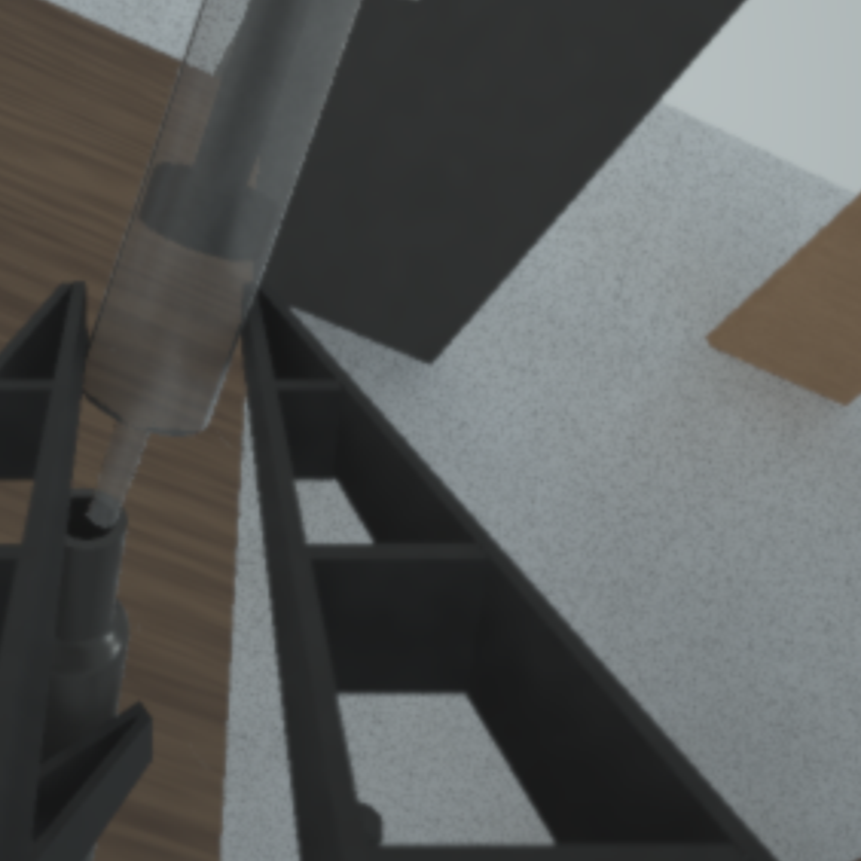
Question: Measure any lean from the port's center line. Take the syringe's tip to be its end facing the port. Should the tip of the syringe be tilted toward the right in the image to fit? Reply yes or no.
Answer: yes

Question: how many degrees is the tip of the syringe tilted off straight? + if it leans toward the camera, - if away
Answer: +7°

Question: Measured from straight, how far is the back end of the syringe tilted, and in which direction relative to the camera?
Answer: 7°, away from the camera

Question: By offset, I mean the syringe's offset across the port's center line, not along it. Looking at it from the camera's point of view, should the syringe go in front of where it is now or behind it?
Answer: behind

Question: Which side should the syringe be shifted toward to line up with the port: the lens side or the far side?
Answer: the far side

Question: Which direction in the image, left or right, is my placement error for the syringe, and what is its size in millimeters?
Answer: Right, 2 mm

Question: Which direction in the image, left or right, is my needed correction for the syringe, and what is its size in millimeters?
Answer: Left, 2 mm

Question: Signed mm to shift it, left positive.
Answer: 2 mm
